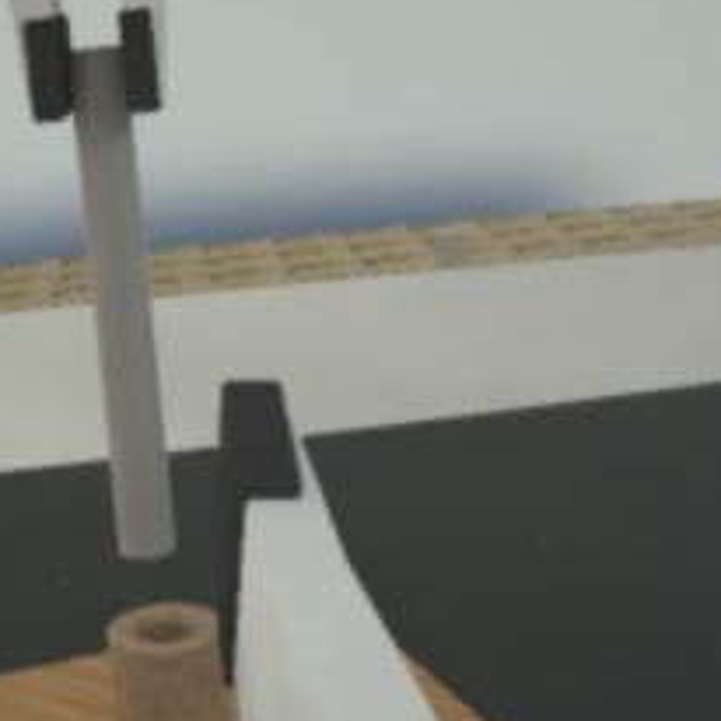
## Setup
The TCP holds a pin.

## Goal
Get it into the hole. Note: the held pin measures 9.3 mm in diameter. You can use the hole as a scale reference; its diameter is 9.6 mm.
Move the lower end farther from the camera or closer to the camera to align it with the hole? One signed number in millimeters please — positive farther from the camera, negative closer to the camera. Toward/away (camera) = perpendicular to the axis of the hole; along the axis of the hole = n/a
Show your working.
Lower end at (147, 549), hole at (164, 628)
Gap along the axis ≈ 10.8 mm
Pushed straight in, it lands at (153, 607)
Its miss has a component of 21.2 px farther from the camera
Scale that way ≈ 2.52 px/mm
Offset = 21.2 / 2.52 = 8.4 mm
Final answer: -8.4
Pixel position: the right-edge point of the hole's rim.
(193, 625)
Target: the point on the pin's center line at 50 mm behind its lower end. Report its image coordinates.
(117, 251)
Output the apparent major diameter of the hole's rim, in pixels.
58 px
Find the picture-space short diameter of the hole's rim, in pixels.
25 px
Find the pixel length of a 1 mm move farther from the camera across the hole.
2.6
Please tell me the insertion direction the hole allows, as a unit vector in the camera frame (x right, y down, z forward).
[0.11, 0.96, 0.26]
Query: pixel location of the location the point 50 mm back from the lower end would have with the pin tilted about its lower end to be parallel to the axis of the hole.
(116, 254)
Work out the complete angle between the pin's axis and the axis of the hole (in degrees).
3°
